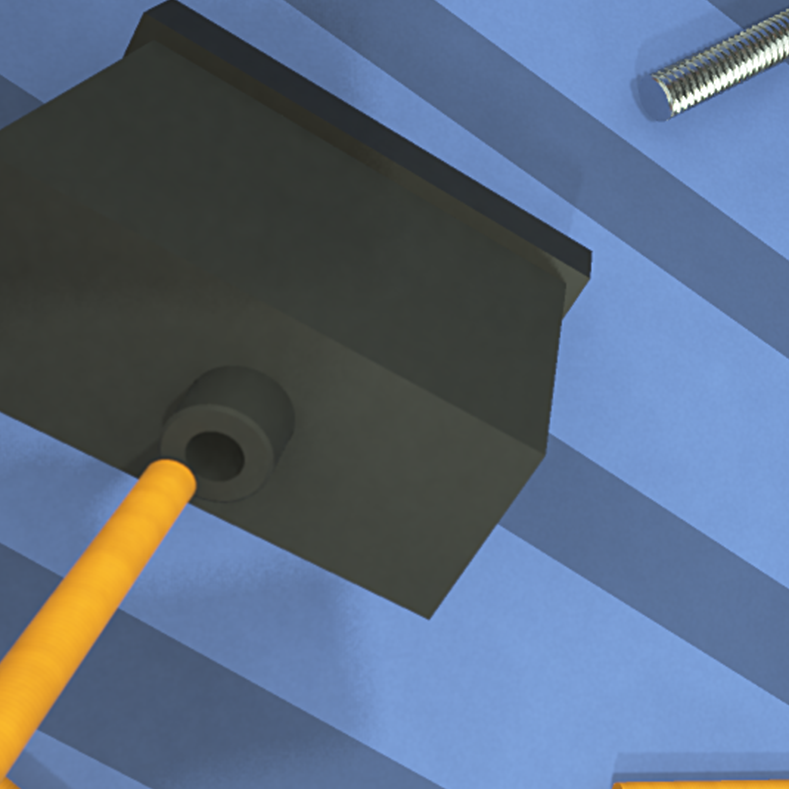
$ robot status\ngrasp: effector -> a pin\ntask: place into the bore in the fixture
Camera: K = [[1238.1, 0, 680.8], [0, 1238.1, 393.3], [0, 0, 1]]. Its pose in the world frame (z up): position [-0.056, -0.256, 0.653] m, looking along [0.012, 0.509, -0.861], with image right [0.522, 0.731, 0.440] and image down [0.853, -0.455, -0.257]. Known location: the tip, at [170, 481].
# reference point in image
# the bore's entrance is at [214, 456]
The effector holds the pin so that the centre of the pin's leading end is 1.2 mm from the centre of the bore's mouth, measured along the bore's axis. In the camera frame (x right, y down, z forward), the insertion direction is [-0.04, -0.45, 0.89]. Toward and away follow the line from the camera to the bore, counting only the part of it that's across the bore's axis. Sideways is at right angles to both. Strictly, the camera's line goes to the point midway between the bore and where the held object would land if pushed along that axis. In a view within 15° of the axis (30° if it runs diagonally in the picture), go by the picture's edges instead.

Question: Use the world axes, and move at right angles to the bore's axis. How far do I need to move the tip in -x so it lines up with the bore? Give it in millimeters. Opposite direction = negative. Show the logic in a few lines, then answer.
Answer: Move right ≈ 2.2 mm, along [0.86, 0.51, -0.02]
Move away from the camera ≈ -3.9 mm, along [0.33, -0.58, -0.75]
x: 2.2 × 0.86 + -3.9 × 0.33 = 0.6 mm
=> -0.6
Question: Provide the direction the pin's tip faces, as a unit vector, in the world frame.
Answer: [-0.38, 0.66, -0.65]
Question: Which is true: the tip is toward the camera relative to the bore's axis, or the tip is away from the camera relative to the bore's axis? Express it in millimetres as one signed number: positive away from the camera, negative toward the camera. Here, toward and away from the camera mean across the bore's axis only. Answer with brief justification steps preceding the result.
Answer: Tip at [170, 481], bore at [214, 456]
Gap along the axis ≈ 1.2 mm
Pushed straight in, it lands at [174, 475]
Its miss has a component of 35.2 px away from the camera
Scale that way ≈ 9.0 px/mm
Offset = 35.2 / 9.0 = 3.9 mm
=> +3.9
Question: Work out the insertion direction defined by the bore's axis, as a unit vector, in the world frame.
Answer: [-0.40, 0.63, -0.67]
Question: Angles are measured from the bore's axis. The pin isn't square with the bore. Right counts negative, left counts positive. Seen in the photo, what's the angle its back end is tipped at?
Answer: 2°
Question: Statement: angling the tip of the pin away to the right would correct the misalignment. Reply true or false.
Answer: false
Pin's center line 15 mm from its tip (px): [102, 576]
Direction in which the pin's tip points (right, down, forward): [0.00, -0.45, 0.89]
